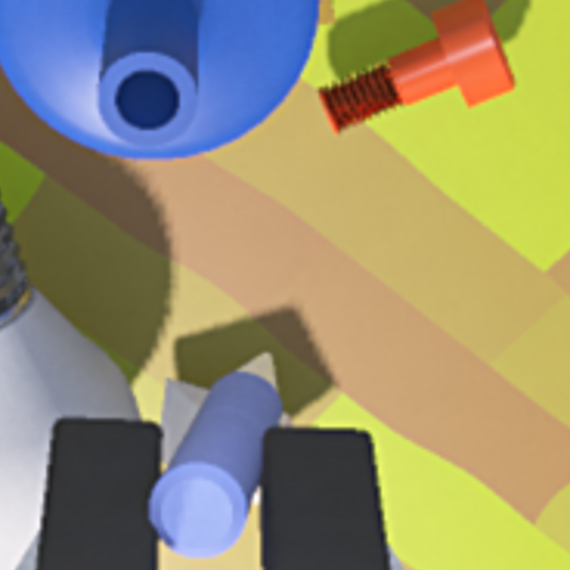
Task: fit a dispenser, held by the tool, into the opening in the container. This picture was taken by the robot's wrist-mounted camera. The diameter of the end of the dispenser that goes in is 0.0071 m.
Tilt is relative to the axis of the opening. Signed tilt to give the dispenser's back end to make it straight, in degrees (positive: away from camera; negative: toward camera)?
+20°
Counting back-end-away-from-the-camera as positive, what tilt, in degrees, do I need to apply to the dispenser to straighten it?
20 degrees
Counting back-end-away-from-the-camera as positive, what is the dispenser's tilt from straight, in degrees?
-20 degrees
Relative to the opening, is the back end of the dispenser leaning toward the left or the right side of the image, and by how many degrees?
Toward the left side, 6 degrees
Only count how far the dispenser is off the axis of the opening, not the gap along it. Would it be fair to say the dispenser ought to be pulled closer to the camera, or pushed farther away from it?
pulled
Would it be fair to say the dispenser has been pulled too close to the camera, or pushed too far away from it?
pushed
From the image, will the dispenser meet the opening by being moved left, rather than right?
Yes
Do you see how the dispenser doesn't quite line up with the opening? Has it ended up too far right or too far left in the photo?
It's ended up too far right.
